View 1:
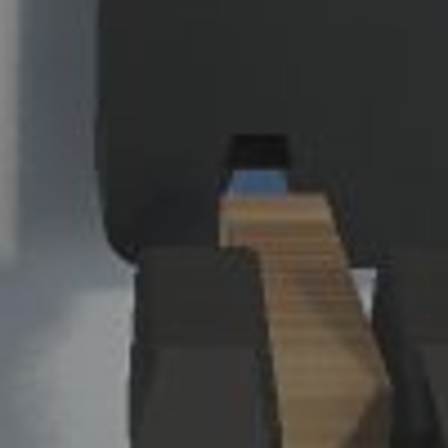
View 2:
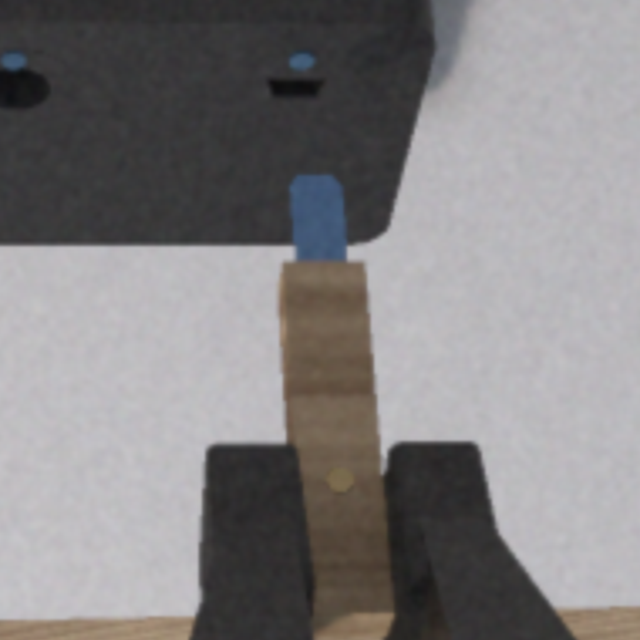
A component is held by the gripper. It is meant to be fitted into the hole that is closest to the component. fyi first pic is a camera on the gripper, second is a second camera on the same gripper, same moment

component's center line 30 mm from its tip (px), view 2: x=337, y=514
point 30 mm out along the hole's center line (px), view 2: x=317, y=410
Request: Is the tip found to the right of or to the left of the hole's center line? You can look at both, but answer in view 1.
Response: left
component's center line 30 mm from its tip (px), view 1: x=310, y=359
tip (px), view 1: x=256, y=179
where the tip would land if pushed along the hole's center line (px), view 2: x=308, y=96
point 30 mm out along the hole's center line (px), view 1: x=312, y=320
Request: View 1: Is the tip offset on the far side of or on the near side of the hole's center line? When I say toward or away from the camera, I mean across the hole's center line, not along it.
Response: near side
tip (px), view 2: x=313, y=180
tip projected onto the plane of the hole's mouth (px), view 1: x=243, y=138
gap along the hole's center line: 8.3 mm
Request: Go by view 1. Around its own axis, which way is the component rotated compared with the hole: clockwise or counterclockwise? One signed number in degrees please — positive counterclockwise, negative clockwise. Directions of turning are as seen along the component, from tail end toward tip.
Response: 0
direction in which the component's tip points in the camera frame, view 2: [-0.02, -0.90, 0.43]
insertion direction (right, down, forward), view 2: [-0.01, -0.90, 0.43]
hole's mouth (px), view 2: x=296, y=88
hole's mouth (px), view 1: x=258, y=153
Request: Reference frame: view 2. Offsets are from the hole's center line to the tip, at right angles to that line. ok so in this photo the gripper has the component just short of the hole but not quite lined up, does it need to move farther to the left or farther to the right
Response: farther to the left
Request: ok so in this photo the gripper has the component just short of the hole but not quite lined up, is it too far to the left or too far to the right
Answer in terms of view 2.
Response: too far to the right
